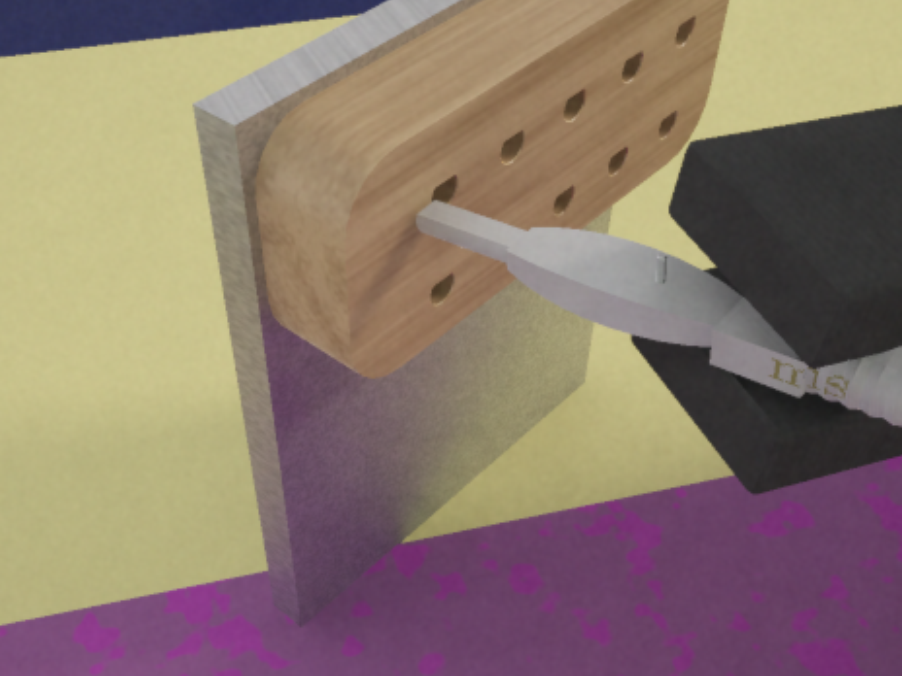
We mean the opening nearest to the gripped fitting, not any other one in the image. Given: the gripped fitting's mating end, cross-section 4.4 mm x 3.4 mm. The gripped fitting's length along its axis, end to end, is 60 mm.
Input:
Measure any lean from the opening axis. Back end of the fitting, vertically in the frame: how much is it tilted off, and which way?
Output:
6°, up

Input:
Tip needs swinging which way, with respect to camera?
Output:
Toward the camera.

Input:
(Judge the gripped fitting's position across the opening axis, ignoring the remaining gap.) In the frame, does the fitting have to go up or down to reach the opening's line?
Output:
It has to go up in the frame.

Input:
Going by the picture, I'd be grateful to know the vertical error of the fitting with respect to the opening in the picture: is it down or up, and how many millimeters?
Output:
Down, 4 mm

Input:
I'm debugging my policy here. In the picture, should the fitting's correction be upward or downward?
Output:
Upward

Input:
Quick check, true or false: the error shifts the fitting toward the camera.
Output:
True
